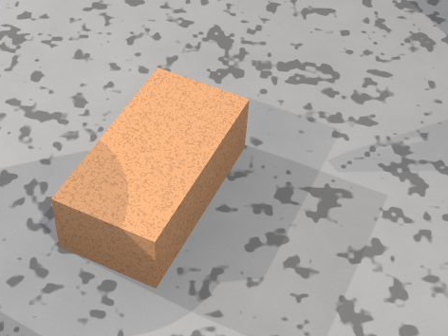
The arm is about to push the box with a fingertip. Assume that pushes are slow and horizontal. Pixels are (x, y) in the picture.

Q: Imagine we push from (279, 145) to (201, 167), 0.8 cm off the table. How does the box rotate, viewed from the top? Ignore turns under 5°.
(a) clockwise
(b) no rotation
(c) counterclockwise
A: c
